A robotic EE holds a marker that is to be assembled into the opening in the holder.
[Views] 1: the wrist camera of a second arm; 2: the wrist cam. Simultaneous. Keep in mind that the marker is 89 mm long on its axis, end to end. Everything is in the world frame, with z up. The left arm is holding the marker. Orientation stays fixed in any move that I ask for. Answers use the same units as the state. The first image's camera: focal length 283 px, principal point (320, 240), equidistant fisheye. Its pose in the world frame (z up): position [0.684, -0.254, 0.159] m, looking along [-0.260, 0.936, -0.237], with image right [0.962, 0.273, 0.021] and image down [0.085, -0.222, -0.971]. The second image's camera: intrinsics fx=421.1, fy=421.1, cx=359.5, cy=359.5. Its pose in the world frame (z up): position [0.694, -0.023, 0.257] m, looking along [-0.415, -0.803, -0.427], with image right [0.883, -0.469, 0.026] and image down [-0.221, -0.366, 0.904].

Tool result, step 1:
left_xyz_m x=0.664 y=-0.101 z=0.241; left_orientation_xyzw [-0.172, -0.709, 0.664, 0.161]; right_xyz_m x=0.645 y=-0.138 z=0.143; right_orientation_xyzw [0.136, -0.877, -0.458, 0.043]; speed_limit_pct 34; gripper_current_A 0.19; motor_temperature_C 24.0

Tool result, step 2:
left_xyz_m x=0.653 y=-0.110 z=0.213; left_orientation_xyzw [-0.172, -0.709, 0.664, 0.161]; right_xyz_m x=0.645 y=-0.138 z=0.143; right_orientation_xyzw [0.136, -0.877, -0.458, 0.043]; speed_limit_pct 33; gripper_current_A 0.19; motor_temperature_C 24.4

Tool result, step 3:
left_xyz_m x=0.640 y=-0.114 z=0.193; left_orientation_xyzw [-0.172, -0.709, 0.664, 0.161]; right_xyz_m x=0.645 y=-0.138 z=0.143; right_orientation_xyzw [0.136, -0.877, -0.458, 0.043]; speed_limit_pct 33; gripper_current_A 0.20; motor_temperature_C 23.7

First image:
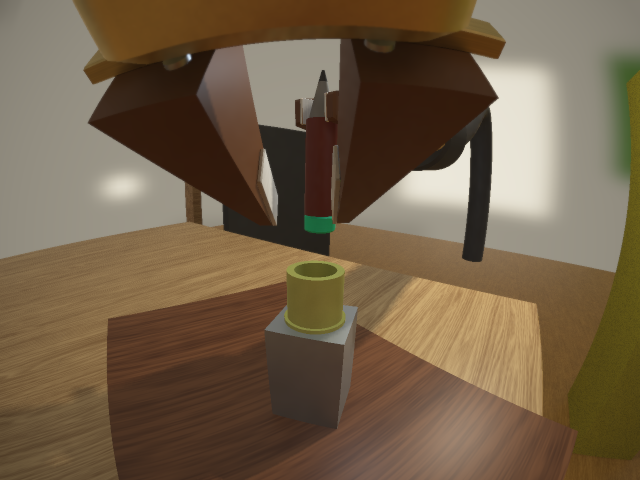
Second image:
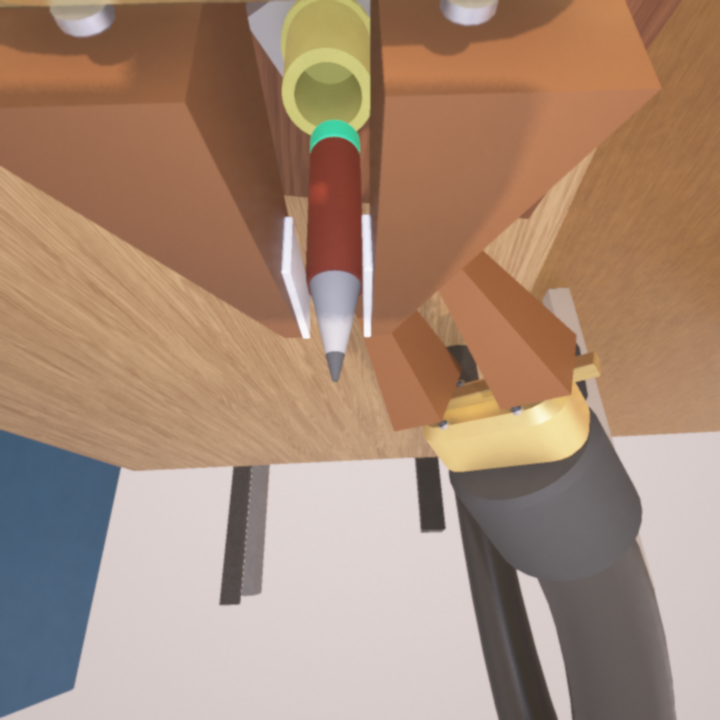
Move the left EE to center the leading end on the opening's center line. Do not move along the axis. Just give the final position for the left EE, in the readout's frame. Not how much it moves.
x=0.638 y=-0.113 z=0.193
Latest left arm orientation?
[-0.172, -0.709, 0.664, 0.161]
